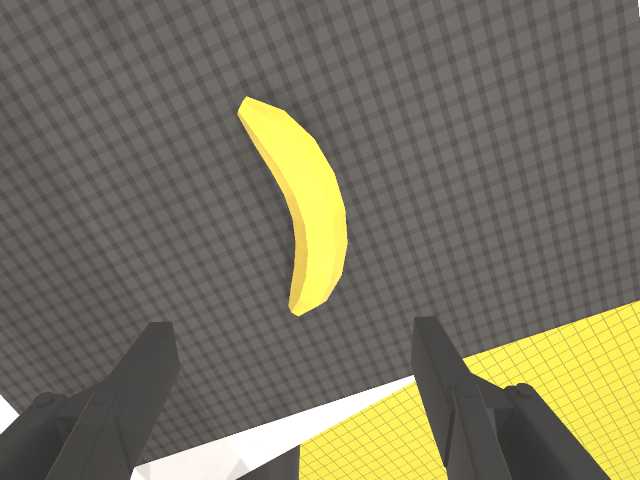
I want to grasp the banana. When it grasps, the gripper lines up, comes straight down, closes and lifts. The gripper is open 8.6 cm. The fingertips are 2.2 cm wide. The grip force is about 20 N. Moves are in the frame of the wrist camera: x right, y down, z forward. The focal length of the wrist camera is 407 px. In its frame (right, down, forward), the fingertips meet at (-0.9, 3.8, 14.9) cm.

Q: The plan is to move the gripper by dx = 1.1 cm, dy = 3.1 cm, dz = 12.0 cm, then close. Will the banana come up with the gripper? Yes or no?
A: No
